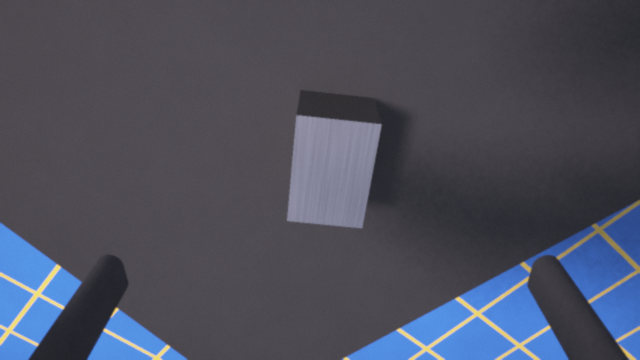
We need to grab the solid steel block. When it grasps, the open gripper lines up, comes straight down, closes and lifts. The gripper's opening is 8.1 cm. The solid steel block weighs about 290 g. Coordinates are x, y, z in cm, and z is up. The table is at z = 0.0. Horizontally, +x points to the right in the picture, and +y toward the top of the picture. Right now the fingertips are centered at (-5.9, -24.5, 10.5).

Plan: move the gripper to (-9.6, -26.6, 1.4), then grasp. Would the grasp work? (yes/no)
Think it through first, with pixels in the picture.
Open fingertips: (132, 162) and (334, 162)
Their height above the table: 1.4 cm
Way in: a finger hits the solid steel block at (340, 188).
Answer: no

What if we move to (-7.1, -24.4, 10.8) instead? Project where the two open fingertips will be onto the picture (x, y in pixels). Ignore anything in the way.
(60, 279) and (474, 280)
